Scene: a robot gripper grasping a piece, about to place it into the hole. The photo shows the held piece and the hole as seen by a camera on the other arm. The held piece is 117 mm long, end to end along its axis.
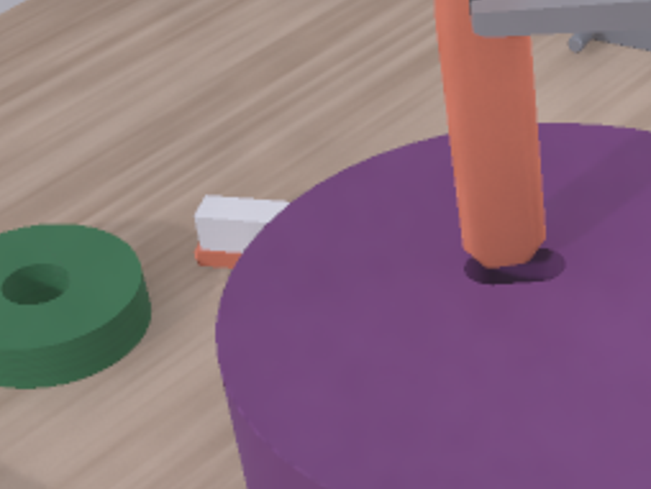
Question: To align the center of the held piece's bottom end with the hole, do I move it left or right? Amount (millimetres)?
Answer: Right, 2 mm

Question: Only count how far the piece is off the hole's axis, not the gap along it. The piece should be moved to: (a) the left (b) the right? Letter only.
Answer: b

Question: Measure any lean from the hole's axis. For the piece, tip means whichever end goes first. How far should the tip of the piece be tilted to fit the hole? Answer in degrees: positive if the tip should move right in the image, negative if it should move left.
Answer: -3°

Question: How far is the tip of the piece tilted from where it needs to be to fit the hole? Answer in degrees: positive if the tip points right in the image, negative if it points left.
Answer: +3°

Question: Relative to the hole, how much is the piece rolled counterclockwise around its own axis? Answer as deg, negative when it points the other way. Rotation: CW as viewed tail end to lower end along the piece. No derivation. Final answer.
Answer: 4

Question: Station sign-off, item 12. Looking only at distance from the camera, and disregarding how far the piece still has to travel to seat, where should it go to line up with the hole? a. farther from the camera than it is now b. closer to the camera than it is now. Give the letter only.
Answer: b

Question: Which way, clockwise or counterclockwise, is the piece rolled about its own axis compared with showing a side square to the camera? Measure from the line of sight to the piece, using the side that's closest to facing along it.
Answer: Counterclockwise

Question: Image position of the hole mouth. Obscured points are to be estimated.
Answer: [514, 266]

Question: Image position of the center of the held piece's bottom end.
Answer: [506, 259]

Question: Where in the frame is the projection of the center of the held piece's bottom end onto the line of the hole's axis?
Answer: [514, 264]

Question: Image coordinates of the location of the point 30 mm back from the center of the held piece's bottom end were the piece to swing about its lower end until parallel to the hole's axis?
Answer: [500, 108]

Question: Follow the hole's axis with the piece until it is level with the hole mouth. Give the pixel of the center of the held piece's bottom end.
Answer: [506, 260]
